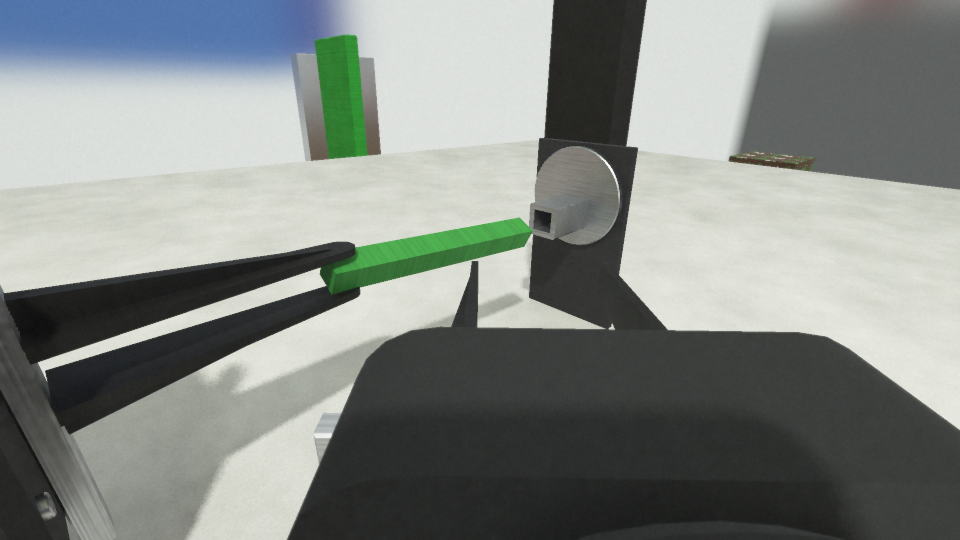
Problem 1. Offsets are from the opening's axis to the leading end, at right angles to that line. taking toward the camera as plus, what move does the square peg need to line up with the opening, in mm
-1 mm
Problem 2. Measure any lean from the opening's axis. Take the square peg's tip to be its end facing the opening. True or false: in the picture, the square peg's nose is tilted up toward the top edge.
False
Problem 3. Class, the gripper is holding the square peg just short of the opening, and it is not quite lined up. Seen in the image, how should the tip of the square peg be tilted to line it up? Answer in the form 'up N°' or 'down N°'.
up 4.5°
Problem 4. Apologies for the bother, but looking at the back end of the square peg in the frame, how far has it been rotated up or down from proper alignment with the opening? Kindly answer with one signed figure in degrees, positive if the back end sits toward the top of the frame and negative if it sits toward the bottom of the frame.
+4.5°
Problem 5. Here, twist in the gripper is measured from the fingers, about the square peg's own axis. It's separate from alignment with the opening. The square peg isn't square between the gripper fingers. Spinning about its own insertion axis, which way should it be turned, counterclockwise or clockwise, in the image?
counterclockwise
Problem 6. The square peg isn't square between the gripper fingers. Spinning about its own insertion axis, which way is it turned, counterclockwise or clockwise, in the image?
clockwise
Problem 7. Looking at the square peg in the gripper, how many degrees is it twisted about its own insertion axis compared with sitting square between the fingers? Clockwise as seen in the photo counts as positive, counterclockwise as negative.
26.4°
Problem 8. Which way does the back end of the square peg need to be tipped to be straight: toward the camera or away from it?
The back end needs to be tipped toward the camera.
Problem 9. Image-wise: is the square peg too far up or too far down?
Too far down
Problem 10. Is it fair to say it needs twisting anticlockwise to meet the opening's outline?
Yes
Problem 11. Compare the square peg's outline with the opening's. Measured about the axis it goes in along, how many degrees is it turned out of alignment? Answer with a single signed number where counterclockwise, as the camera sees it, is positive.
-26.6 degrees
